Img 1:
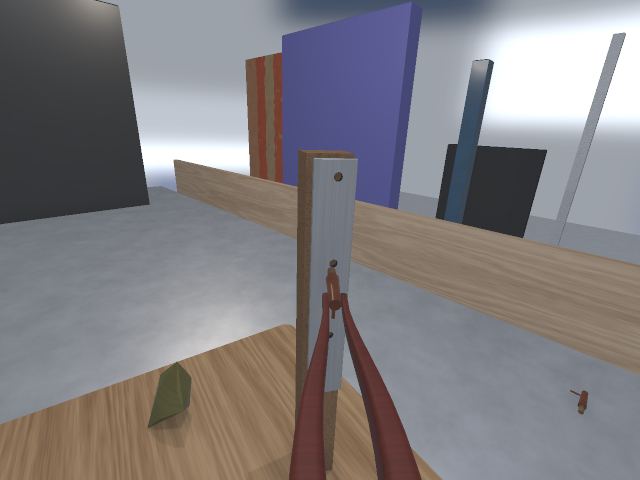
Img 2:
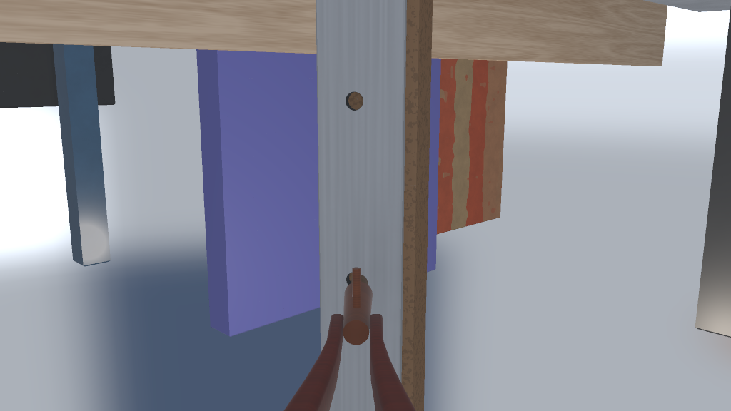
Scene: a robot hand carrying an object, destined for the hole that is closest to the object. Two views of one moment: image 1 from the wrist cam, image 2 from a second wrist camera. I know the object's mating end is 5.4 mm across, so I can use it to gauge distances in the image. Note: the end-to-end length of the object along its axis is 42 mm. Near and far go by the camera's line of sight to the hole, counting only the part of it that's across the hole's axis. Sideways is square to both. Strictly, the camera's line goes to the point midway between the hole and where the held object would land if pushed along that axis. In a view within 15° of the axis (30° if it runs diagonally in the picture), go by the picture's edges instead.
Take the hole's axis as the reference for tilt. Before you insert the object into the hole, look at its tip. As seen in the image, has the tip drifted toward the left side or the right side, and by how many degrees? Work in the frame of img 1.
The right side, 12 degrees
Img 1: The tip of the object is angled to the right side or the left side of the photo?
It is angled to the right side.
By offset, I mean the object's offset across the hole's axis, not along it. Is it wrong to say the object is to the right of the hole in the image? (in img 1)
Yes
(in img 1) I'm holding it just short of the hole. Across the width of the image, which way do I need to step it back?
To the right.
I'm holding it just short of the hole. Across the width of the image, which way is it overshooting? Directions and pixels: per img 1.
To the left.
